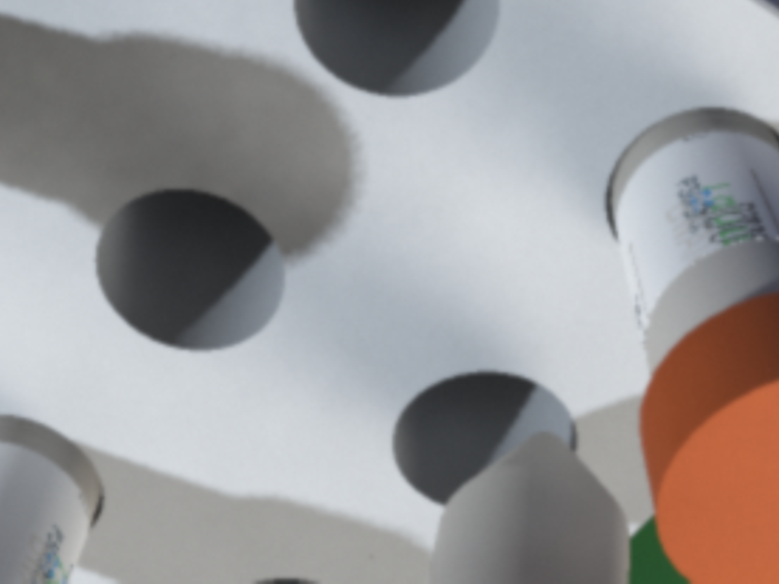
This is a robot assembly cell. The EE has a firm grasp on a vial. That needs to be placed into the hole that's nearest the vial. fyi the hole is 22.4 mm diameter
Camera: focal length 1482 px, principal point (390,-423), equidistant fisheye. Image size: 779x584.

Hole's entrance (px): (484,444)
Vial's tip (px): (545,449)
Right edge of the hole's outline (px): (577,437)
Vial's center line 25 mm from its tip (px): (529,571)
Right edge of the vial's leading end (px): (567,448)
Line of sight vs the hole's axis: 36.0°
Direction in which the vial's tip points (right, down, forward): [0.16, 0.00, 0.99]
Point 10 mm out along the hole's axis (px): (486,492)
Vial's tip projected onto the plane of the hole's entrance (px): (544,438)
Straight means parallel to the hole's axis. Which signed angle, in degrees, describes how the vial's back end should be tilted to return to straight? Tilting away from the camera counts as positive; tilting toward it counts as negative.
+3.0°
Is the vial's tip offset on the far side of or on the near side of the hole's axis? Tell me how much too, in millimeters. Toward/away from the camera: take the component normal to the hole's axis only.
0 mm
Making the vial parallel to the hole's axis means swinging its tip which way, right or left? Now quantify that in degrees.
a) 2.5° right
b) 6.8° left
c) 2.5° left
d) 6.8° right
b
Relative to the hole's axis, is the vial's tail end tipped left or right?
Left
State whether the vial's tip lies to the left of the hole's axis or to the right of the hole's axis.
Right
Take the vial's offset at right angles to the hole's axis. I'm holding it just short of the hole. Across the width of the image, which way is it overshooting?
To the right.
